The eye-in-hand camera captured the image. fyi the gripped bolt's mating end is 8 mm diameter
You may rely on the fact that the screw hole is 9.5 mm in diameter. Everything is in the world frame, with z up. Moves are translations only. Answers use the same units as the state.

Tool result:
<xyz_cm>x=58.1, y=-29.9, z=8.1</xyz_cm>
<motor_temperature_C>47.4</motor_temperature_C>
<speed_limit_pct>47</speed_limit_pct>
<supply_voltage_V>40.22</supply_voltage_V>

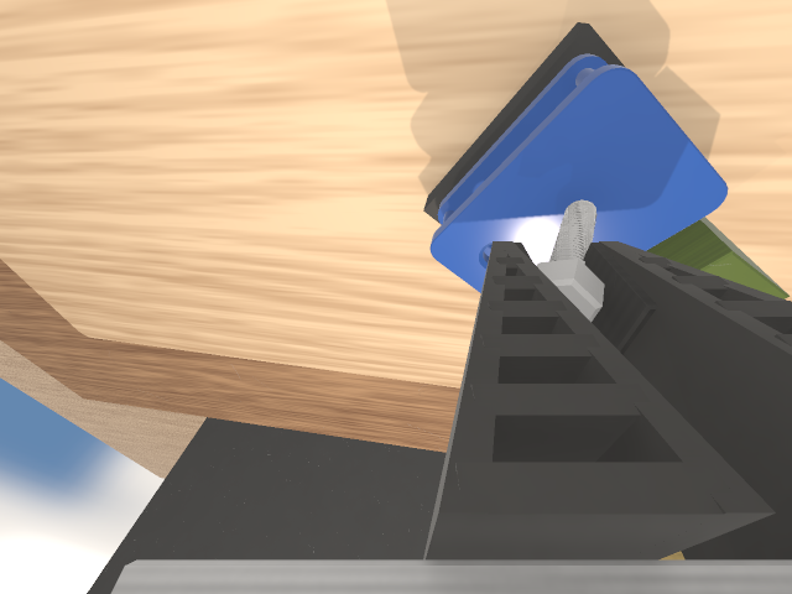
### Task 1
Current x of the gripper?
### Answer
58.1
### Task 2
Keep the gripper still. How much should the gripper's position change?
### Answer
x=0.0, y=0.0, z=0.0
